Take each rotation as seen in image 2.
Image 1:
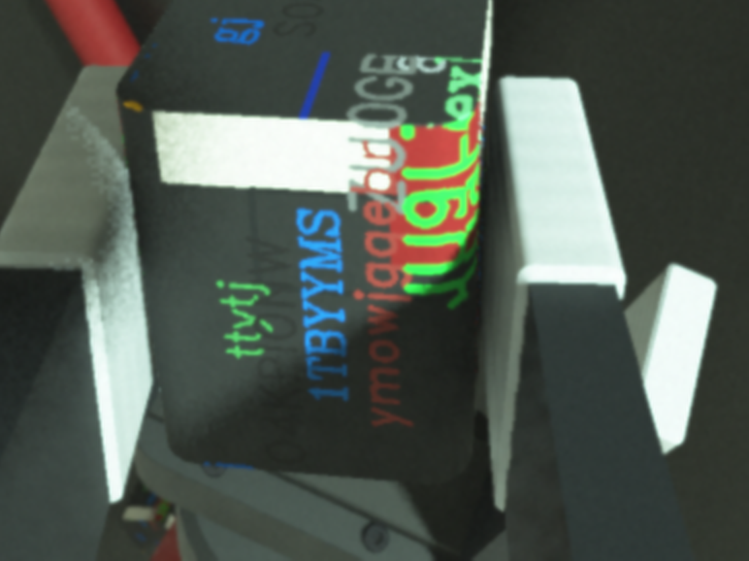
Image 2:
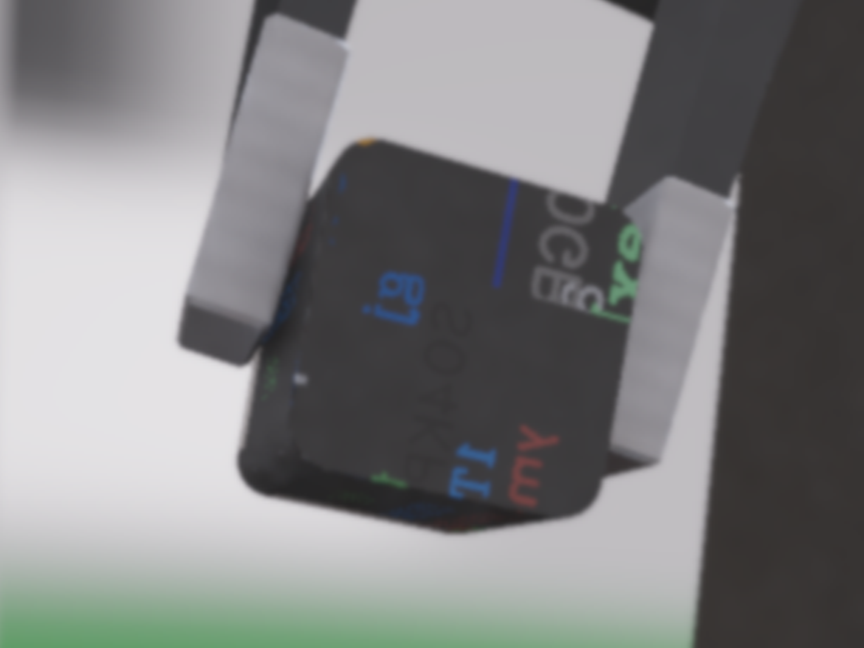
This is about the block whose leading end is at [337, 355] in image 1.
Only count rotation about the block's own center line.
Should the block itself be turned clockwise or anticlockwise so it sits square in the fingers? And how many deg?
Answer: 6 degrees clockwise
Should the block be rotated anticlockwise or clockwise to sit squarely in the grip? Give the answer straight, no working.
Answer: clockwise
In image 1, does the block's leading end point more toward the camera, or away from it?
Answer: away
